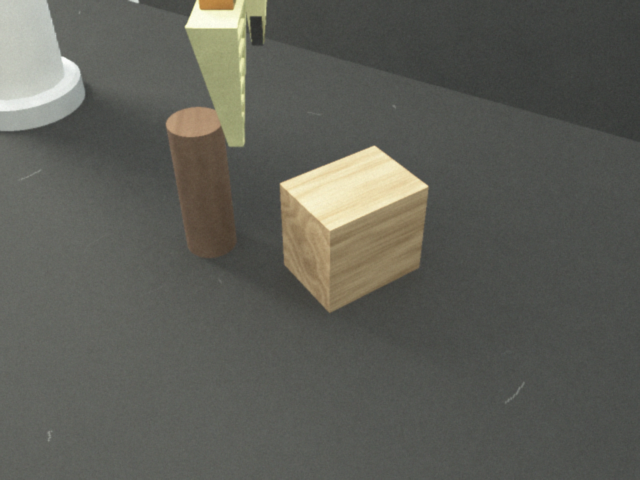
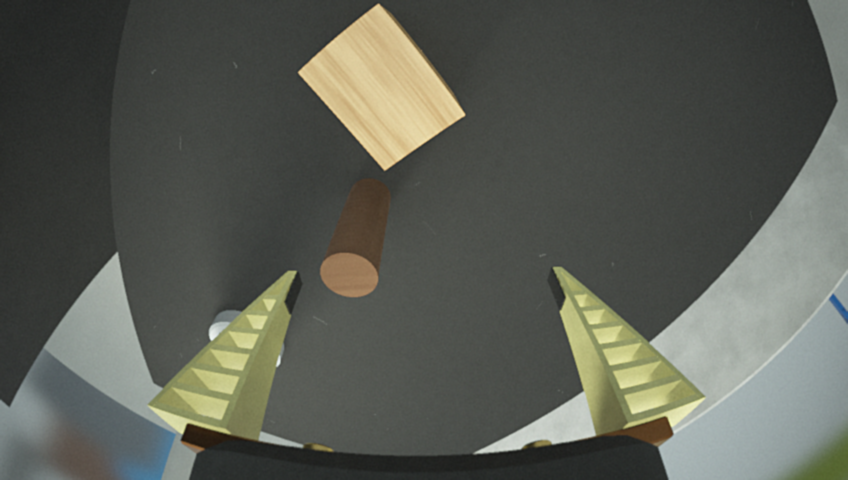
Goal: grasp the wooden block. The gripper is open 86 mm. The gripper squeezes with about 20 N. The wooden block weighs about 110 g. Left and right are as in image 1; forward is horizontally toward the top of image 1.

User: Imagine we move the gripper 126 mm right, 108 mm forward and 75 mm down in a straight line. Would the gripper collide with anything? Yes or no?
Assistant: No
